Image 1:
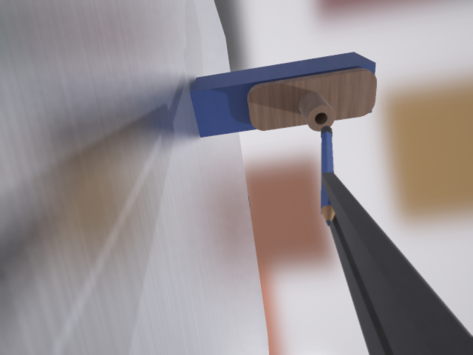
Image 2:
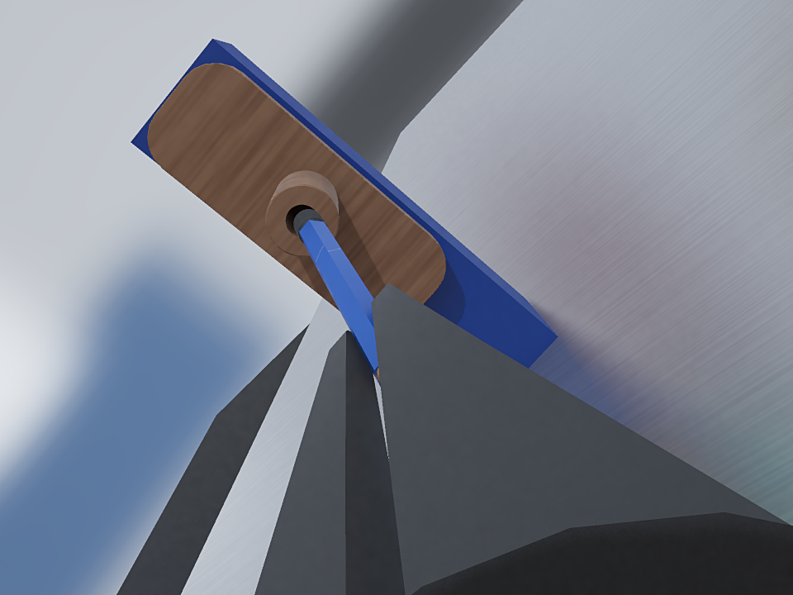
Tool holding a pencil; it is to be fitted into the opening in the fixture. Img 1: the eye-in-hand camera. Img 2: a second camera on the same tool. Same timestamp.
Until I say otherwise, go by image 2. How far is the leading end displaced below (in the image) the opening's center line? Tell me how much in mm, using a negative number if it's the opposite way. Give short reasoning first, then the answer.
Leading end at (307, 222), opening at (302, 221)
Gap along the axis ≈ 13.8 mm
Pushed straight in, it lands at (308, 213)
Its miss has a component of 8.0 px up in the image
Scale that way ≈ 3.72 px/mm
Offset = 8.0 / 3.72 = 2.2 mm
So: -2.2
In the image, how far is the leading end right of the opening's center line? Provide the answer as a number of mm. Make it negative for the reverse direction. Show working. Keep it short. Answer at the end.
Leading end at (307, 222), opening at (302, 221)
Gap along the axis ≈ 13.8 mm
Pushed straight in, it lands at (308, 213)
Its miss has a component of 6.9 px right
Scale that way ≈ 3.77 px/mm
Offset = 6.9 / 3.77 = 1.8 mm
So: 1.8
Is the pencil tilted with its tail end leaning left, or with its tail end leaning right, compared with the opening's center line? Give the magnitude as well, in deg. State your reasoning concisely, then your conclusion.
Leading end at (307, 222)
50 mm back along its center line: (352, 299)
If it were straight, that would be at (299, 267)
The difference has a component of 52.1 px right
At about 5.16 px/mm, that's 52.1 / 5.16 = 10.1 mm
Its tail end leans asin(10.1 / 50) = 12° that way, so its leading end points left
So: right, 12 degrees
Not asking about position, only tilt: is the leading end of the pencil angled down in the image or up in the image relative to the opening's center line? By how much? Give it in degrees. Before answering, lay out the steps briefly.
Leading end at (307, 222)
50 mm back along its center line: (352, 299)
If it were straight, that would be at (299, 267)
The difference has a component of 34.6 px down in the image
At about 4.99 px/mm, that's 34.6 / 4.99 = 6.9 mm
Its tail end leans asin(6.9 / 50) = 8° that way, so its leading end points up in the image
So: up, 8 degrees
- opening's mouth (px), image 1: (321, 118)
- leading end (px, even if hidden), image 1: (326, 130)
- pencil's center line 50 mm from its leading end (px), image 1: (327, 172)
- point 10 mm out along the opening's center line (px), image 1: (324, 124)
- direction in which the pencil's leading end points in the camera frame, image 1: [0.24, -0.56, 0.80]
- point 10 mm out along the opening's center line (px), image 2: (300, 227)
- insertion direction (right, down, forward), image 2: [-0.08, -0.26, 0.96]
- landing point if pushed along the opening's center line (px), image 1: (321, 122)
